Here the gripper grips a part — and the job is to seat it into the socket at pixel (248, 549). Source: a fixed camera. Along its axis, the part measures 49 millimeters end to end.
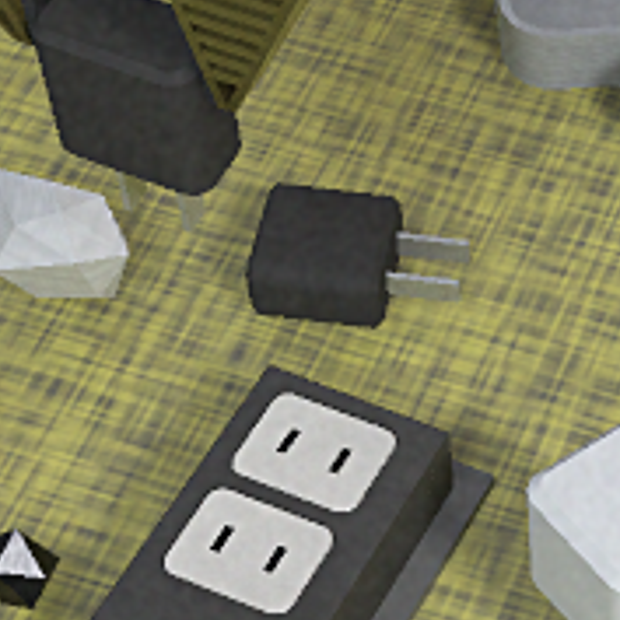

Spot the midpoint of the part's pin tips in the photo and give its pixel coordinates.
(165, 211)
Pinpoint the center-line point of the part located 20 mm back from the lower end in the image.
(150, 139)
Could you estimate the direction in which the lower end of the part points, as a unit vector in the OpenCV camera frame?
[-0.06, 0.50, 0.86]
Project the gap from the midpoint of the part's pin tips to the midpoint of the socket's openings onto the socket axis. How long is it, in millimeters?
69 mm
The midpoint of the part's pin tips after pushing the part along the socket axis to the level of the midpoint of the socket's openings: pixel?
(216, 431)
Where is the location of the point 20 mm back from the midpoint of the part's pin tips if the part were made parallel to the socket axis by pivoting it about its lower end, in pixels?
(148, 136)
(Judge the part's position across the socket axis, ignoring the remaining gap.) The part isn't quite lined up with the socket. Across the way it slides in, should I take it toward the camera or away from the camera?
toward
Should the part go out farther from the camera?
No
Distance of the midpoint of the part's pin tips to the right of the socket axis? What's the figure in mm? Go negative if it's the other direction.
-1
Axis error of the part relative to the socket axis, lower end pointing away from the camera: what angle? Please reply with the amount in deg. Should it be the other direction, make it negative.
2
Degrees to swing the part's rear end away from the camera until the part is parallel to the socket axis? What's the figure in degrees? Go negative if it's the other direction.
2
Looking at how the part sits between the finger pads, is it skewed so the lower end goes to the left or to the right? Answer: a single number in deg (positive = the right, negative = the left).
-2
